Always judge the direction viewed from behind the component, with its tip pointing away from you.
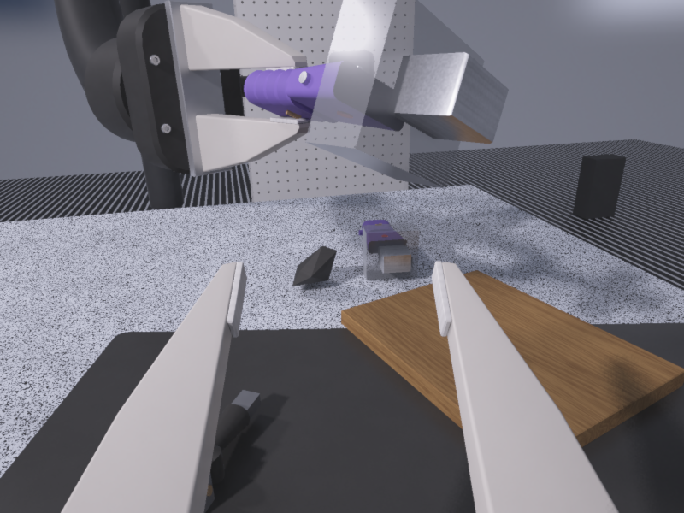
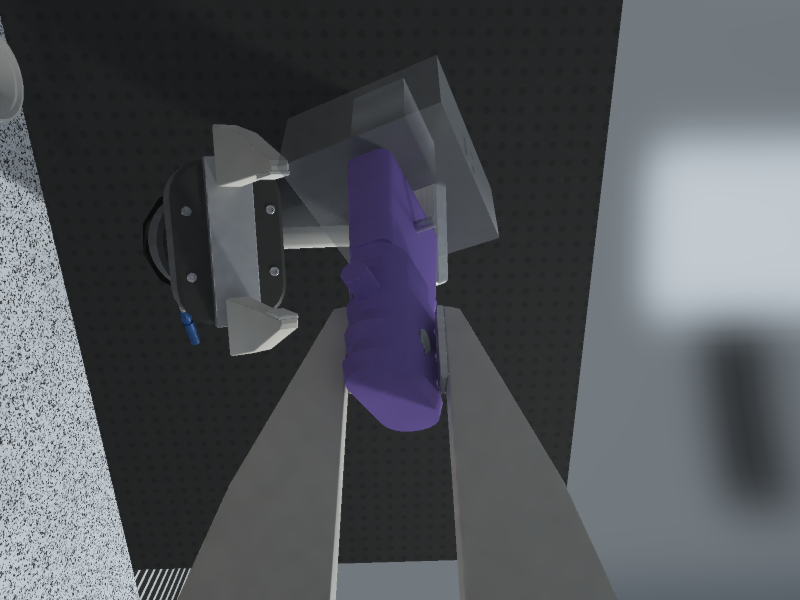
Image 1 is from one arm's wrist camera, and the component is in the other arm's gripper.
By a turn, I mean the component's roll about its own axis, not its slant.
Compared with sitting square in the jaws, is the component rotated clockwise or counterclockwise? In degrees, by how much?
Counterclockwise, 24.2°
